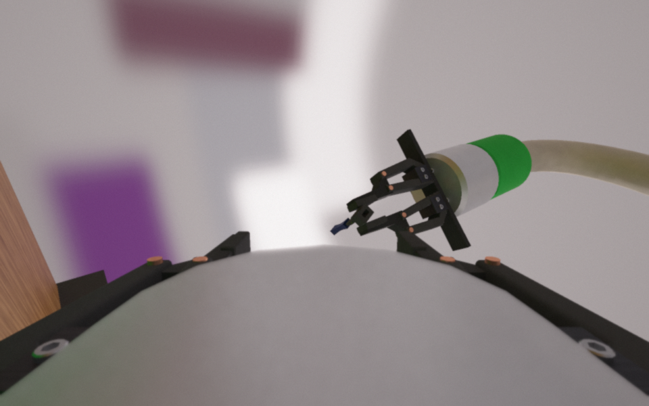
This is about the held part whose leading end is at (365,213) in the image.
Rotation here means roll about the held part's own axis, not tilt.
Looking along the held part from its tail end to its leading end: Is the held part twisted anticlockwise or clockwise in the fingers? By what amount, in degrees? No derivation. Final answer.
clockwise, 26 deg
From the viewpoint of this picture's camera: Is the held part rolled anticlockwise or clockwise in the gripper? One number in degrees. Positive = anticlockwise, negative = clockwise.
26
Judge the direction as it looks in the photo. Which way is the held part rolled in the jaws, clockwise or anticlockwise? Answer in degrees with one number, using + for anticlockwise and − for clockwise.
26
